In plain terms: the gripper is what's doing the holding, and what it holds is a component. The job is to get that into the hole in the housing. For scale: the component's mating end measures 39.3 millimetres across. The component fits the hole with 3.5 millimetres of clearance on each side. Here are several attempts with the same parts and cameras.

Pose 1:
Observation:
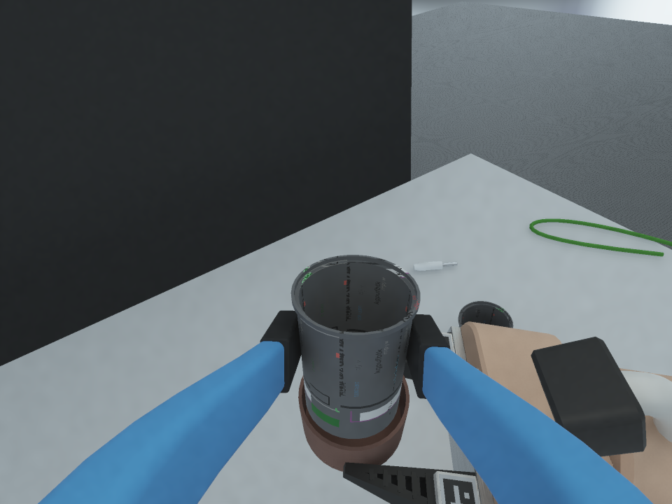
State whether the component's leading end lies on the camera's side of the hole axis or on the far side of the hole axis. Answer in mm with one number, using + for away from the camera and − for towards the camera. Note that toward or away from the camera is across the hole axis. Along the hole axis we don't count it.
-5
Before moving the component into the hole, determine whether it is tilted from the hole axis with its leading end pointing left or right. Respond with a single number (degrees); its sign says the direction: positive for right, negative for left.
0
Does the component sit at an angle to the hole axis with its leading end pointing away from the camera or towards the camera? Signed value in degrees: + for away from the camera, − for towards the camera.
-11
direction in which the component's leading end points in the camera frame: [0.00, 0.85, 0.53]

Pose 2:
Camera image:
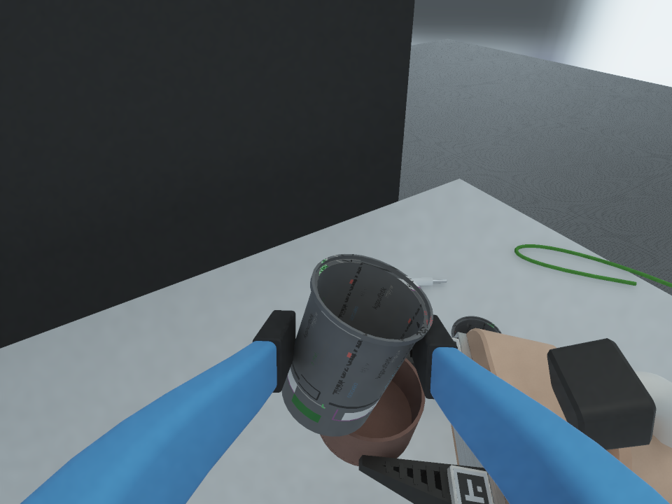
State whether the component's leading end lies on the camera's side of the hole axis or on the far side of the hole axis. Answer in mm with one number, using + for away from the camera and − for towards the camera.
-12
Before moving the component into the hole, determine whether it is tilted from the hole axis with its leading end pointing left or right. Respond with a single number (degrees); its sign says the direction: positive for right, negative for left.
-11
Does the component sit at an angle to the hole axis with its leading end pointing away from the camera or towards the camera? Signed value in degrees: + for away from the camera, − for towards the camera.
-9
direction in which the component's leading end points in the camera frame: [-0.30, 0.80, 0.52]

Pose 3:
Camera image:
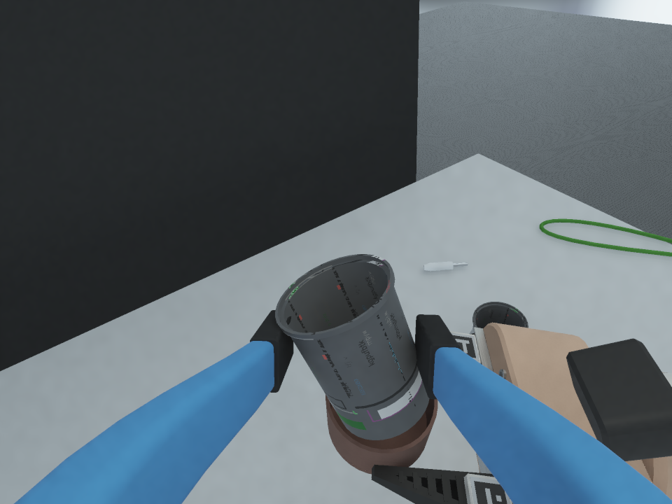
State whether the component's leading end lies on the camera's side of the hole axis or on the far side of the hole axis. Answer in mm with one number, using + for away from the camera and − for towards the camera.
-5
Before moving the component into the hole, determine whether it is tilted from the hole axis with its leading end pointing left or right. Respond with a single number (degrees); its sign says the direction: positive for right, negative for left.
23
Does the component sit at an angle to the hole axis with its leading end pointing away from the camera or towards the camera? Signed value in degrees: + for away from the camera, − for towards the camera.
-11
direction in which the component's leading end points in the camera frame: [0.37, 0.82, 0.43]
